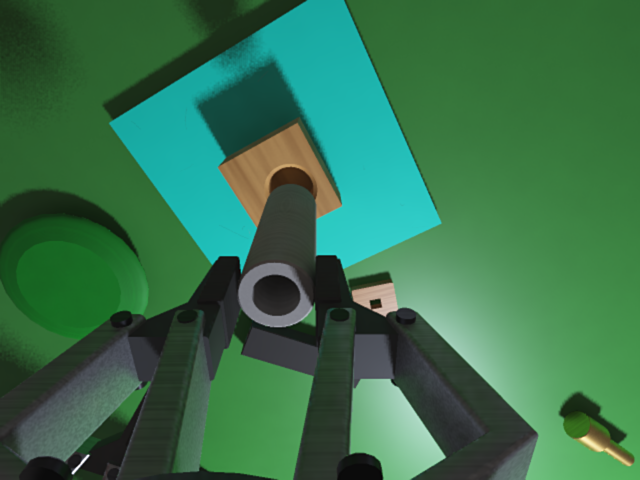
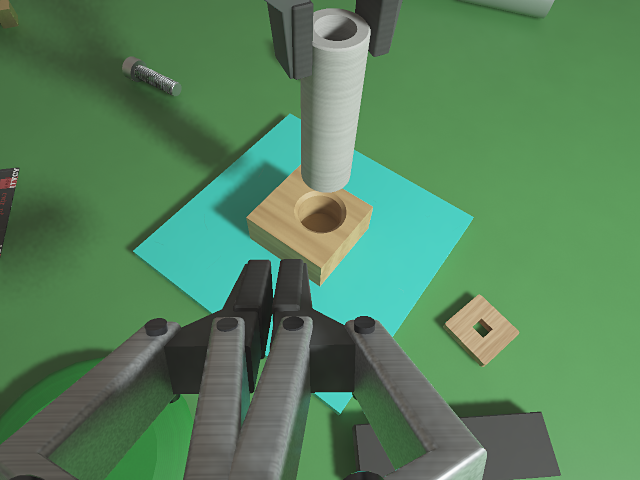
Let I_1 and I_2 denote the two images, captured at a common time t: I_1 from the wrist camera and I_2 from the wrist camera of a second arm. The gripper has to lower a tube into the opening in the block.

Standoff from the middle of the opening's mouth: 29.3 mm
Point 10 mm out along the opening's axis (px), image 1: [289, 196]
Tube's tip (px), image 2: [325, 173]
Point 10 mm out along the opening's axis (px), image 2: [321, 199]
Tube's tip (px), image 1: [291, 208]
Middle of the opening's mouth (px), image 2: [320, 211]
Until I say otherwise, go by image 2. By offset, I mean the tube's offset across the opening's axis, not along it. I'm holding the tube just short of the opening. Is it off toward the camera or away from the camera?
It's off away from the camera.
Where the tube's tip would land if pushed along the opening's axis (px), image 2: [323, 209]
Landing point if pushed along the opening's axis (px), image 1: [294, 188]
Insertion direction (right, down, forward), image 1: [0.00, -0.42, 0.91]
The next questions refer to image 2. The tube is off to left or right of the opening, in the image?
Right
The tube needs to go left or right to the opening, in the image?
Left
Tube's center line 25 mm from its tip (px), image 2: [328, 134]
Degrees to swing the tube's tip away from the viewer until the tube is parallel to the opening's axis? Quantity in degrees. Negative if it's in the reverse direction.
0
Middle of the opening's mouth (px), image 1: [290, 190]
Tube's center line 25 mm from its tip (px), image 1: [287, 230]
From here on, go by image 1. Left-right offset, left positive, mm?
-1.8 mm
